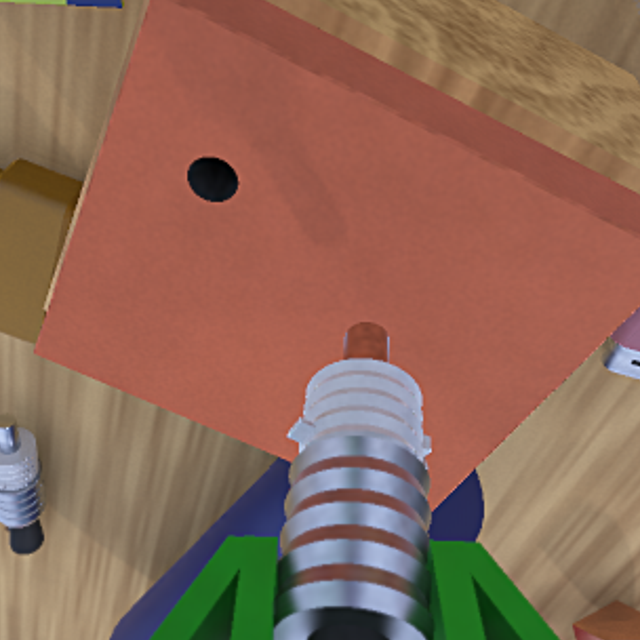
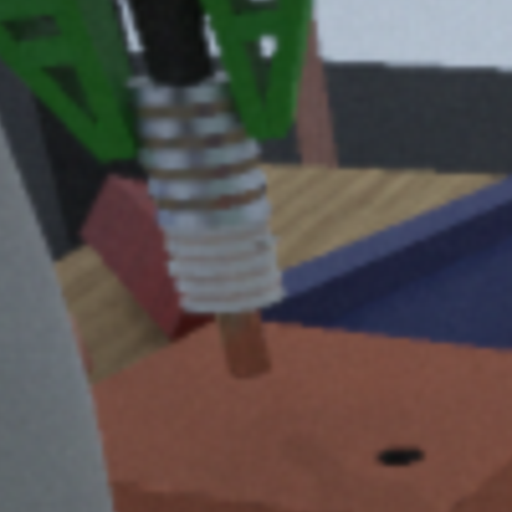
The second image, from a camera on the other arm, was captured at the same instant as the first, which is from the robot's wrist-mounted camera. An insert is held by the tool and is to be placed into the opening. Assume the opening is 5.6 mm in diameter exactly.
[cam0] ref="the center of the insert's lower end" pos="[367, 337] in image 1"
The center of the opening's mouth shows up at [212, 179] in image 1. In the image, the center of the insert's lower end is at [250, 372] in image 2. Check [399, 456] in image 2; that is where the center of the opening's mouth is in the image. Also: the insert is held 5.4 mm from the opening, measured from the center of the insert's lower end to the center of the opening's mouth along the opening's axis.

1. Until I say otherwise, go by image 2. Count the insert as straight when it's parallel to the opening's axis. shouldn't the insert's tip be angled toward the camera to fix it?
no

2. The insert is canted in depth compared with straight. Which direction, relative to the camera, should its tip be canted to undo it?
Away from the camera

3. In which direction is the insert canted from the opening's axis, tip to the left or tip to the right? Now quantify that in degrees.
2° right

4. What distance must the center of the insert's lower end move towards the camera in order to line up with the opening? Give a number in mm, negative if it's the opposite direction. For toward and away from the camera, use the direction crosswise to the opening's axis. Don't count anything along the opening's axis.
18

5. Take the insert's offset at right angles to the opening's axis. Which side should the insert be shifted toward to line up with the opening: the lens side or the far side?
the lens side
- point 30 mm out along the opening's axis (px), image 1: [112, 380]
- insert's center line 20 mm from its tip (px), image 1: [358, 493]
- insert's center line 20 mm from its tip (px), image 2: [211, 203]
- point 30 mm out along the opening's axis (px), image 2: [363, 195]
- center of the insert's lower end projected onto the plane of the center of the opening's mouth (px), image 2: [258, 414]
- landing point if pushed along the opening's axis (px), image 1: [370, 306]

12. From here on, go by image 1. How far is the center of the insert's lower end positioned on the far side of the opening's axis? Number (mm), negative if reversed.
11

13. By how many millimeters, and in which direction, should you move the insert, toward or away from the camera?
11 mm toward the camera
